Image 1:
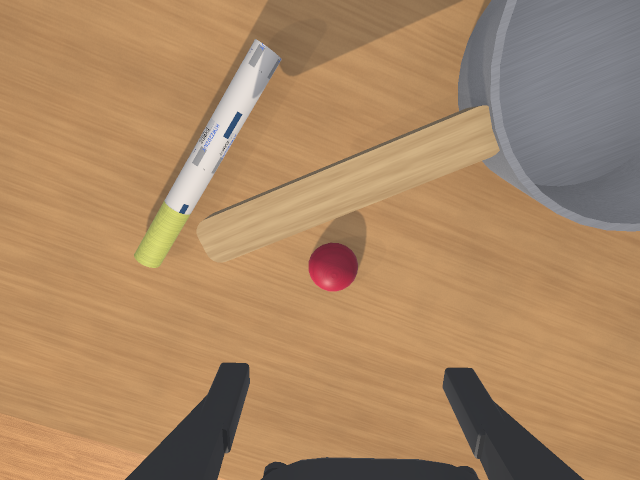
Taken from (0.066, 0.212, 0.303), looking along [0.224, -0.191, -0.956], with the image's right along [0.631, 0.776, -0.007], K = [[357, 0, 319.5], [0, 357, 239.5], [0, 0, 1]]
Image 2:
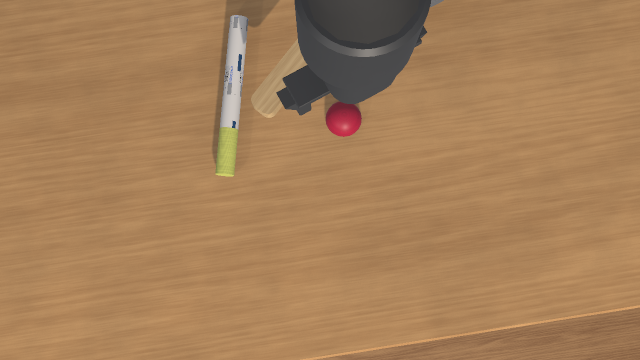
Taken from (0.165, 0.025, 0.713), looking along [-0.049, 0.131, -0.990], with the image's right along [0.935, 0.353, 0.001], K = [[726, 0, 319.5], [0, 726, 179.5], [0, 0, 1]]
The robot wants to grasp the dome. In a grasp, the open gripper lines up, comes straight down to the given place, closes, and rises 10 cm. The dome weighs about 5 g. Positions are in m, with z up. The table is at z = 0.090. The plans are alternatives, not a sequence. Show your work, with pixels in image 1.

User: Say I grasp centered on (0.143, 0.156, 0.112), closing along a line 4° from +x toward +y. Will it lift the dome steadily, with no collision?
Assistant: Open fingertips: (292, 261) and (369, 336)
Their height above the table: 0.022 m
Way in: clear.
Between the pads: nothing. They close 0.008 m short of it.
Answer: No

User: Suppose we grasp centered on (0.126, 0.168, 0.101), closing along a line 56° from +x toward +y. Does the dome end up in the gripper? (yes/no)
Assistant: Open fingertips: (273, 263) and (385, 255)
Their height above the table: 0.011 m
Way in: clear.
The fingers overlap it by 0.004 m from their tips.
They meet a corner or a slope.
That's too steep for friction to hold.
Answer: no
